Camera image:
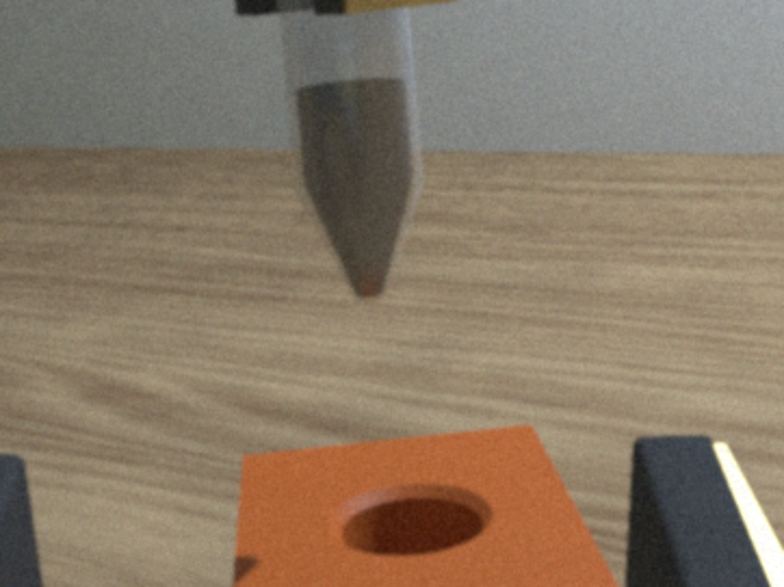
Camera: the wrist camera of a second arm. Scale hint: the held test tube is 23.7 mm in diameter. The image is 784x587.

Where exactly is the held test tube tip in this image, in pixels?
[369, 297]
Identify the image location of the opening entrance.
[410, 517]
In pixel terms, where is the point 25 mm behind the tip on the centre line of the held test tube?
[357, 165]
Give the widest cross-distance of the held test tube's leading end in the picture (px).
32
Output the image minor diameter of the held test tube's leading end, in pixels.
8
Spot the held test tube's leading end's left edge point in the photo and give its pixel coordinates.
[353, 299]
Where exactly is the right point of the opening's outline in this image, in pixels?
[481, 511]
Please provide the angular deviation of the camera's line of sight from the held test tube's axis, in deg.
75
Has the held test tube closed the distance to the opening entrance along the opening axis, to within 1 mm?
no
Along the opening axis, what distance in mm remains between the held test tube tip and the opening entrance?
42.8 mm
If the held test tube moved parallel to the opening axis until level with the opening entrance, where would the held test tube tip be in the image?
[389, 519]
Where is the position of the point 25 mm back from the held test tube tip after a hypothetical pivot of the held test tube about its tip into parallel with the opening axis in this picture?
[357, 165]
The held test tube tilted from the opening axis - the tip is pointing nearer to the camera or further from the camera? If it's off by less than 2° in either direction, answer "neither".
neither
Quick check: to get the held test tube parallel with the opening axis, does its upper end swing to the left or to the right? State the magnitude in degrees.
0°
